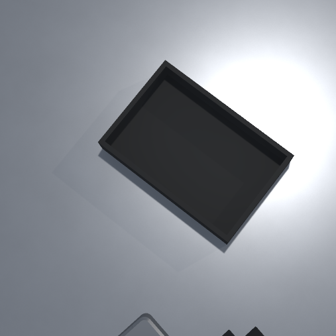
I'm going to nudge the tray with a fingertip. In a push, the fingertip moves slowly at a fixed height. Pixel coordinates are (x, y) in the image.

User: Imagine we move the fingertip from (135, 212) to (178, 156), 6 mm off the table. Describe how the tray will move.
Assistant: It slides, and turns clockwise by about 10° (seen from above).

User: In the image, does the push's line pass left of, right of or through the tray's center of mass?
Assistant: Left of it

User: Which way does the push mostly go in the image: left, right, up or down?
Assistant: up
